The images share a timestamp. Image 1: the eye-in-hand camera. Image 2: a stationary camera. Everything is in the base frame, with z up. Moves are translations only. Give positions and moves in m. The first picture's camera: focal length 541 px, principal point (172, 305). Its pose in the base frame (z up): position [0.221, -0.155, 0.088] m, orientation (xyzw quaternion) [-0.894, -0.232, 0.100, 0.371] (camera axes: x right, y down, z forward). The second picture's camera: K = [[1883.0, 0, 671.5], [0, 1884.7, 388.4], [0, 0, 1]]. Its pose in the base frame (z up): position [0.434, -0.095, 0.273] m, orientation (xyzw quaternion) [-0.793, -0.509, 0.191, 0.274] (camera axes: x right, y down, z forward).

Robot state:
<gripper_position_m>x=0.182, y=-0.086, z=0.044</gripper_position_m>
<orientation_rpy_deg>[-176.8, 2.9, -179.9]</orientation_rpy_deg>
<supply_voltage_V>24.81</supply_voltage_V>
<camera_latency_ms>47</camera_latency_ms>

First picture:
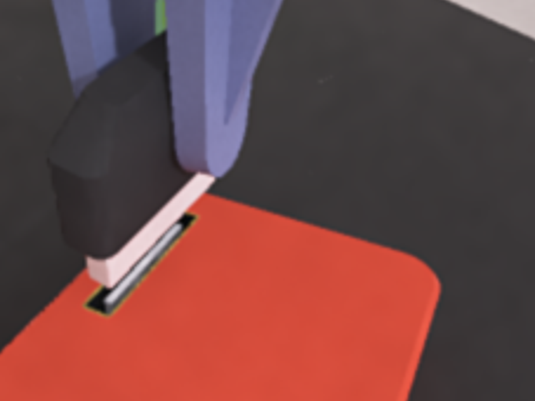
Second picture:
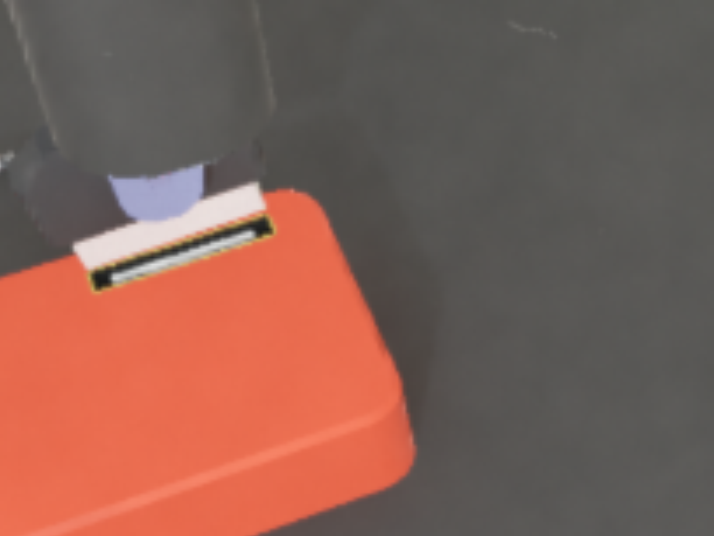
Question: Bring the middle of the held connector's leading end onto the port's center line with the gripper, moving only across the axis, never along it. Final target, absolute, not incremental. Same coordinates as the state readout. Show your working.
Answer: Now at x=0.182, y=-0.086, z=0.044
Move by x=-0.003, y=0.000, z=0.000
x: 0.182 - 0.003 = 0.179
y: -0.086 + 0.000 = -0.086
z: 0.044 + 0.000 = 0.044
Final answer: x=0.179, y=-0.086, z=0.044

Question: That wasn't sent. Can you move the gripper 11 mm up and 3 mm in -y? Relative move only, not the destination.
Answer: x=0.000, y=-0.003, z=0.011
